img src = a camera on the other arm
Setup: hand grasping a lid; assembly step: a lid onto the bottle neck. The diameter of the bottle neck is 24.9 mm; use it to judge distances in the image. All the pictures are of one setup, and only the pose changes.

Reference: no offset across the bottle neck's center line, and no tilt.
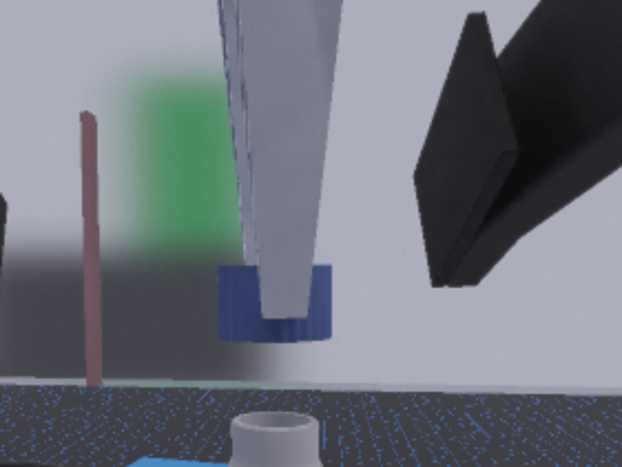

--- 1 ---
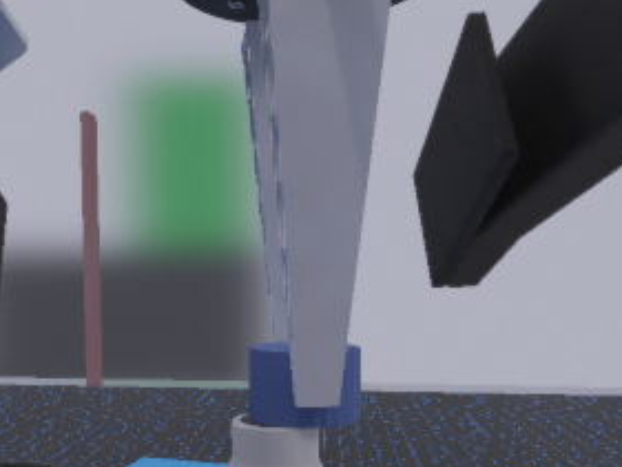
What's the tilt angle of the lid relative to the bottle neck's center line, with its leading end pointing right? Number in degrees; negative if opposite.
0
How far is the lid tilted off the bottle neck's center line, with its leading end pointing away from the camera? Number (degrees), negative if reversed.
0
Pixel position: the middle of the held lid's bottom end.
[304, 416]
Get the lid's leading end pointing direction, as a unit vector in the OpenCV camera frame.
[0.01, 1.00, 0.06]

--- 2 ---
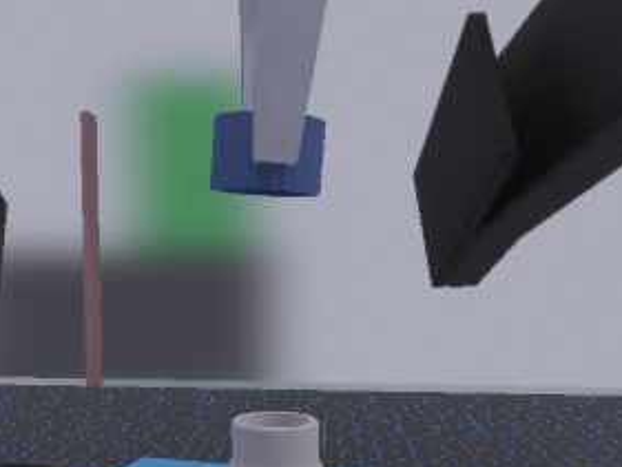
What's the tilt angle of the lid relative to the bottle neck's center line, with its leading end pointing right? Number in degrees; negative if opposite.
-5
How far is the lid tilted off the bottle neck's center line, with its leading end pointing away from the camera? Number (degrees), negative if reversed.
+3
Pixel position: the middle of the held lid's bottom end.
[264, 192]
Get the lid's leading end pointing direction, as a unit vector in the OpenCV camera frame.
[-0.06, 0.99, 0.12]

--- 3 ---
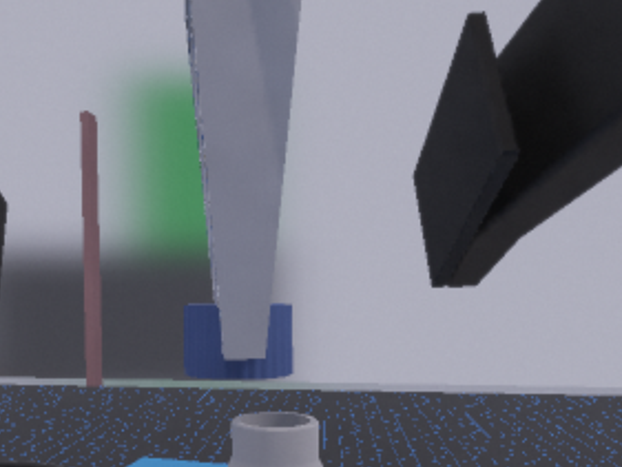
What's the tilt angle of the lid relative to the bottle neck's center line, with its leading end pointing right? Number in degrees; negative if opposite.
0
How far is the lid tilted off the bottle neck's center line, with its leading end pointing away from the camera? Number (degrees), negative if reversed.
-2
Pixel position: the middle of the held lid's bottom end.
[238, 373]
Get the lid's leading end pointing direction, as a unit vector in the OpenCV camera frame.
[0.01, 1.00, 0.04]

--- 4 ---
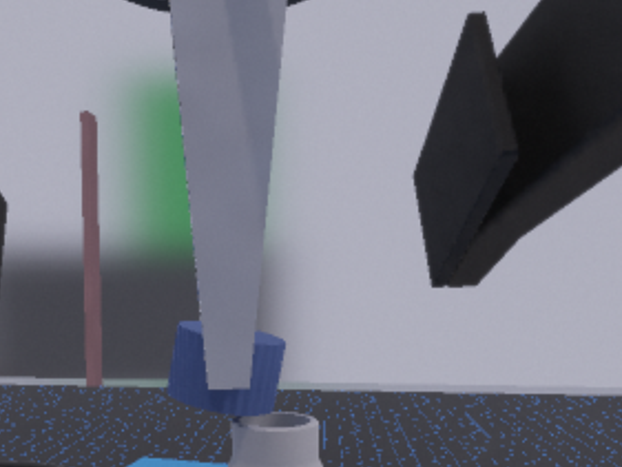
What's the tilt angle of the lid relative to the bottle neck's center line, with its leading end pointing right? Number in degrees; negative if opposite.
-11
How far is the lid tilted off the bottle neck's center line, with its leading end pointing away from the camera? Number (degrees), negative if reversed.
+3
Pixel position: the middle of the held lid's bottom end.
[219, 399]
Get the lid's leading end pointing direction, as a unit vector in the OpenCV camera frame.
[-0.17, 0.98, 0.13]

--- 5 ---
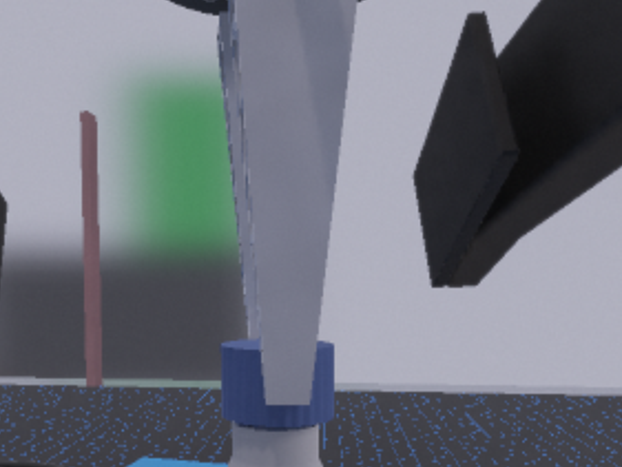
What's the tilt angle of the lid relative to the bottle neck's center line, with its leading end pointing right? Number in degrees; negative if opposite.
0
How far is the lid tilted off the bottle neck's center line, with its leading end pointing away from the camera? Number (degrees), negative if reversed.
0
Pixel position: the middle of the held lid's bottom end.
[277, 414]
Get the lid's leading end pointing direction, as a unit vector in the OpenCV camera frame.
[0.01, 1.00, 0.07]

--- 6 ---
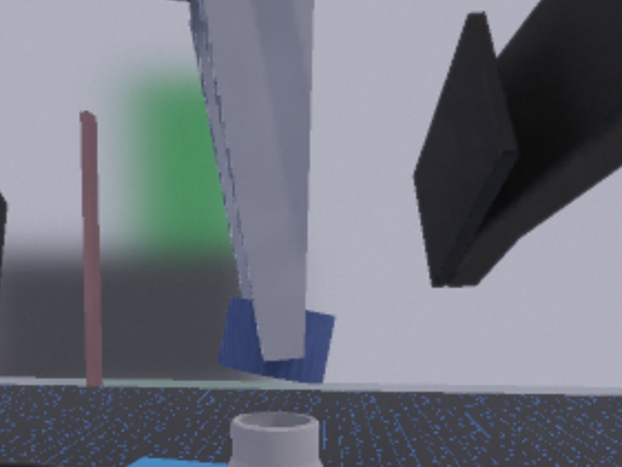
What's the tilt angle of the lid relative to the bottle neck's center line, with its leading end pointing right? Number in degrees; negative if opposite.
-11
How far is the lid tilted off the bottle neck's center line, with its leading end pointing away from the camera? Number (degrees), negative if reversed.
-3
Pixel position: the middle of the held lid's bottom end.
[270, 372]
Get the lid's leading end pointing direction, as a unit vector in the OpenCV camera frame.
[-0.18, 0.98, 0.03]

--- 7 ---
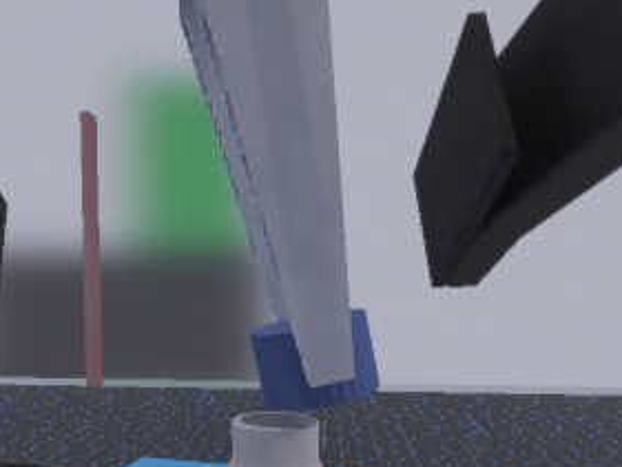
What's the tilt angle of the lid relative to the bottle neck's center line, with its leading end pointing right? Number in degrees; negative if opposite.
+11
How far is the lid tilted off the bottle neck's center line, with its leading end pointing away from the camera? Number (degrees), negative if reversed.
+4
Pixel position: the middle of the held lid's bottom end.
[321, 392]
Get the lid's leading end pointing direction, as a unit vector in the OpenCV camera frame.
[0.21, 0.97, 0.10]
